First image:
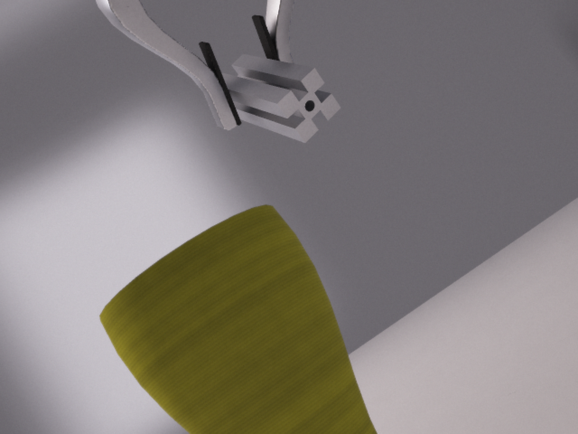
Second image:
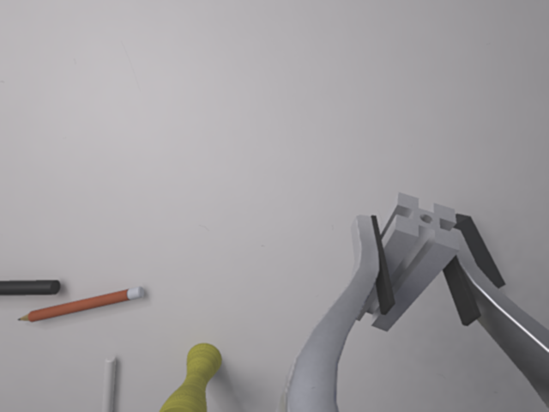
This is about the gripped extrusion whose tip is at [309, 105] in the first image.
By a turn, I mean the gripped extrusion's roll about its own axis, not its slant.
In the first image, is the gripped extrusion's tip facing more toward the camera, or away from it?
toward
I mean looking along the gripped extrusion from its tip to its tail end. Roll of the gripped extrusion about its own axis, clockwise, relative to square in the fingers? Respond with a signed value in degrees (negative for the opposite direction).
-15
